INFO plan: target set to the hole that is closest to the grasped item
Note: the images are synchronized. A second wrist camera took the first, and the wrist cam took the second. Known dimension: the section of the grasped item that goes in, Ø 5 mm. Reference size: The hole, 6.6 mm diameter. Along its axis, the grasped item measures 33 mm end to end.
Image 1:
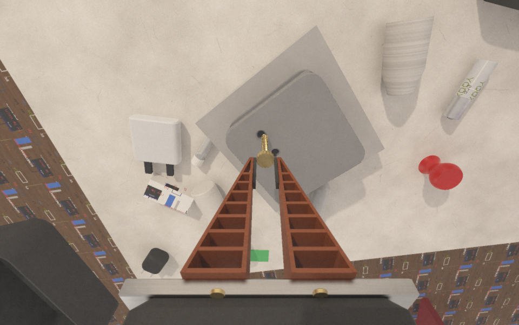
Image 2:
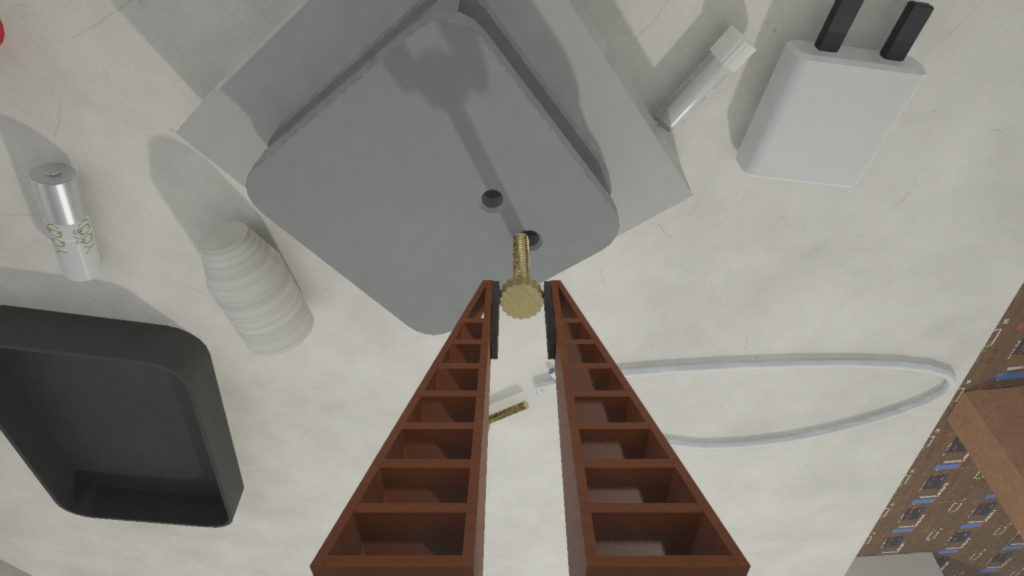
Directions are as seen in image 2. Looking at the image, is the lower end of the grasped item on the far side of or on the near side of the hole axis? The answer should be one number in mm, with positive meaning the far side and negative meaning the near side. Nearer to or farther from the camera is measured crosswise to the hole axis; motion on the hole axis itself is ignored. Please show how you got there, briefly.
Image 2: tip at [520, 239], hole at [529, 240]
Image 1: tip at [264, 136], hole at [261, 135]
Let g be the gap along the axis, d the offset away from image 2's camera, and s the offset to the right in image 2
s ≈ -2.6 mm
In image 2 it looks -0.5 mm out along the axis: 0.63 g + 0.78 d + 0.01 s = -0.5
In image 1 it looks 1.0 mm out along the axis: 0.35 g - 0.94 d + 0.04 s = 1.0
Solving: g = 0.5 mm, d = -1.0 mm
Final answer: -1.0
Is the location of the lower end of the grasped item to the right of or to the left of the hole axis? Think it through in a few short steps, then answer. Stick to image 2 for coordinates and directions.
Tip at [520, 239], hole at [529, 240]
Gap along the axis ≈ 0.5 mm
Pushed straight in, it lands at [520, 238]
Its miss has a component of 8.2 px left
Scale that way ≈ 3.17 px/mm
Offset = 8.2 / 3.17 = 2.6 mm
Final answer: left
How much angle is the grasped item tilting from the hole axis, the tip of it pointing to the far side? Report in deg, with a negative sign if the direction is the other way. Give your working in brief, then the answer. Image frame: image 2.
Tip at [520, 239]
30 mm back along its center line: [521, 295]
If it were straight, that would be at [521, 307]
The difference has a component of 10.6 px to the near side
At about 2.58 px/mm, that's 10.6 / 2.58 = 4.1 mm
Its back end leans asin(4.1 / 30) = 8° that way, so its tip points to the far side
Final answer: 8
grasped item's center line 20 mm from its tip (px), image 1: [265, 150]
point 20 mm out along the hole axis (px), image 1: [261, 145]
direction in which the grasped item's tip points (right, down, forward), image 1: [0.00, -0.58, 0.82]
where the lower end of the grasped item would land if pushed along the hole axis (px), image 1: [264, 136]
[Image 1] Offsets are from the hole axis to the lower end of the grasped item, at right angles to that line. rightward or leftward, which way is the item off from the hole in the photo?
rightward
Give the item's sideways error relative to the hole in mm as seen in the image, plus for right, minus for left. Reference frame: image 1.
+2.6 mm
